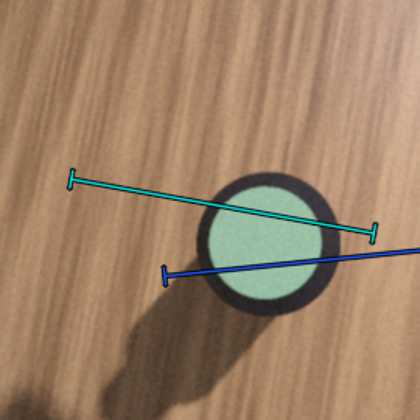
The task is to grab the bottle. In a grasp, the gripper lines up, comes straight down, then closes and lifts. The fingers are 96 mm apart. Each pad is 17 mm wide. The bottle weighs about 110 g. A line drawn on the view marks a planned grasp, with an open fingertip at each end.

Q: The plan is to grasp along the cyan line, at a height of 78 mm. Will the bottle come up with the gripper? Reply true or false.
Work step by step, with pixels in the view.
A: Open fingertips: [71, 179] and [373, 233]
Way in: clear.
The fingers overlap it by 30 mm from their tips.
Width at the pads: 42 mm
Once gripped, the pads press on it about 30° from head-on.
Weight: about 110 g
Center of mass: [270, 244], 8 mm horizontally from the middle of where it's gripped
The pads can hold that.
Answer: true
